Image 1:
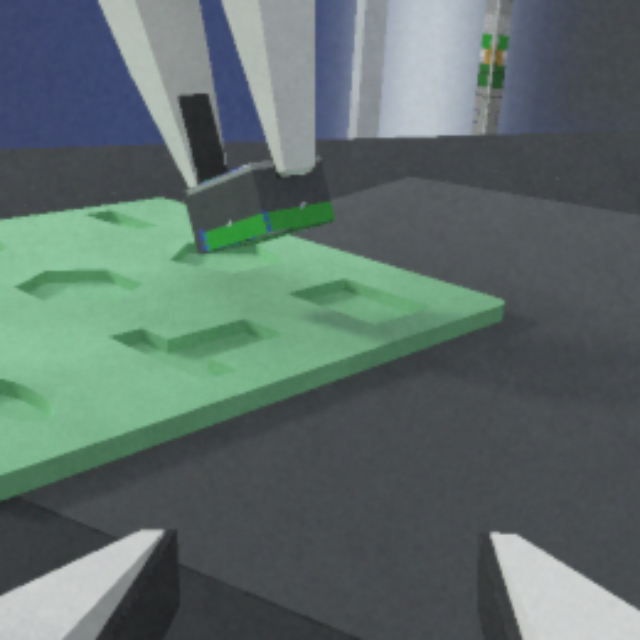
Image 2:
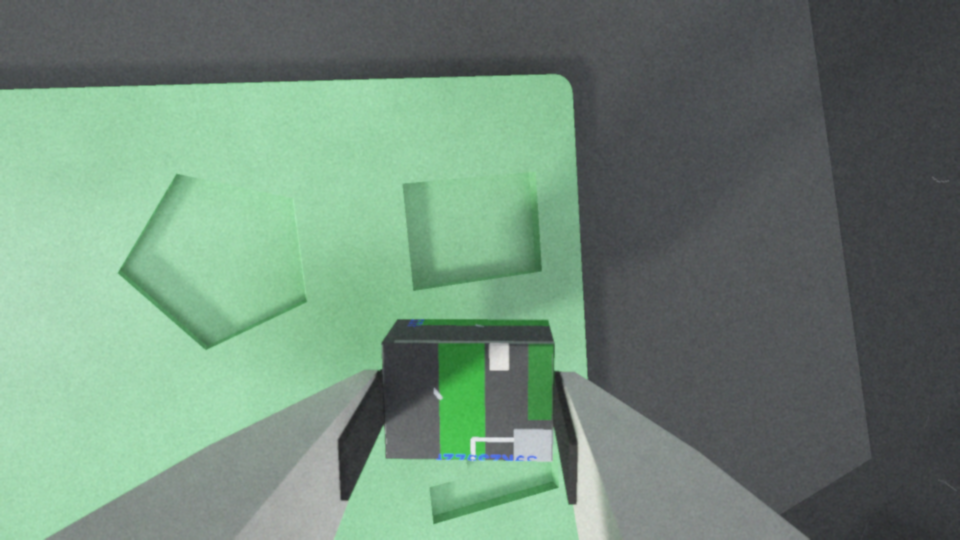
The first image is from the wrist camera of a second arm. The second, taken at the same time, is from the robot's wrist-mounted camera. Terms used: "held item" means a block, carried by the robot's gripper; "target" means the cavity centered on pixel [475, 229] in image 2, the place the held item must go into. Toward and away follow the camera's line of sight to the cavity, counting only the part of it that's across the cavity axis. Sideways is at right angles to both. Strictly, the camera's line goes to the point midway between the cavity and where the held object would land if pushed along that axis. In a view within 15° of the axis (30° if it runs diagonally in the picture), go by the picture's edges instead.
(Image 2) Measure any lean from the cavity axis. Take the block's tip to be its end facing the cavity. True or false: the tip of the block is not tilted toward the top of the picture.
False
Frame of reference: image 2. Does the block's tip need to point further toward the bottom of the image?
Yes
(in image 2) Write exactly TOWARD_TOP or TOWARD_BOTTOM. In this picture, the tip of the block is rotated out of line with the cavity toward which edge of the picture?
TOWARD_TOP
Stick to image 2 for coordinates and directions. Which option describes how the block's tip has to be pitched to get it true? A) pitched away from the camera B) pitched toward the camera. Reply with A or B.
B
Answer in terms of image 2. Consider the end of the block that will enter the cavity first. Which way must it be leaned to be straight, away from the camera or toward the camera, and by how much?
Toward the camera, 20°
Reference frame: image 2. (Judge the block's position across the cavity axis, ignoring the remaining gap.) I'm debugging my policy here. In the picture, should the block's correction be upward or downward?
Upward
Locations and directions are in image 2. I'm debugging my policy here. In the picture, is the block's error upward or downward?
Downward
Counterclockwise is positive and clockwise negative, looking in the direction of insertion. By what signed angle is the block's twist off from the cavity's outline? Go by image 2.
-4°
